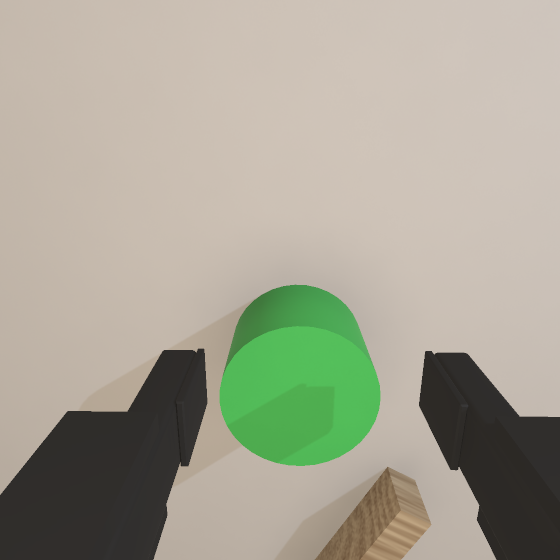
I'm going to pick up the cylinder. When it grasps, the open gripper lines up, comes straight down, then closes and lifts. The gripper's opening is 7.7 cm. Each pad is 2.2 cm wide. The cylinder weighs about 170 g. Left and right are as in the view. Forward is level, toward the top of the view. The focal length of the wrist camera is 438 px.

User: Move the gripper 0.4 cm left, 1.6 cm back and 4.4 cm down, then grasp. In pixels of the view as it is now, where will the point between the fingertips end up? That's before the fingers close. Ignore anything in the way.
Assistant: (299, 358)

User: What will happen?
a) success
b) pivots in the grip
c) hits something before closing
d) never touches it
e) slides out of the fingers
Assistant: a
